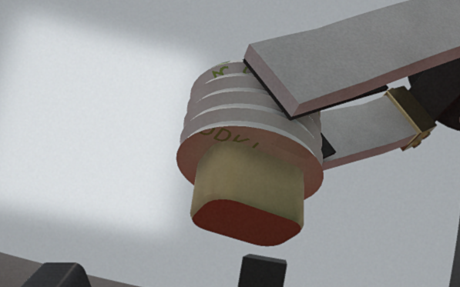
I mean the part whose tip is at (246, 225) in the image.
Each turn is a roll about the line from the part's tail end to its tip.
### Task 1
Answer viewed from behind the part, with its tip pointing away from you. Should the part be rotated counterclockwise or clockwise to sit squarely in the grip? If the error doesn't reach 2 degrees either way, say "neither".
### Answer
clockwise

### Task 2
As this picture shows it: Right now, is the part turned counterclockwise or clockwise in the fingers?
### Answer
clockwise

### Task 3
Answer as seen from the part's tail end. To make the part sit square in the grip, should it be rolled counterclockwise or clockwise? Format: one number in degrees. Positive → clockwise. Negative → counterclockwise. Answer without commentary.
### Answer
+13

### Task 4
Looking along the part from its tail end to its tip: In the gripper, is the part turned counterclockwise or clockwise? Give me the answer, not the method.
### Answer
counterclockwise
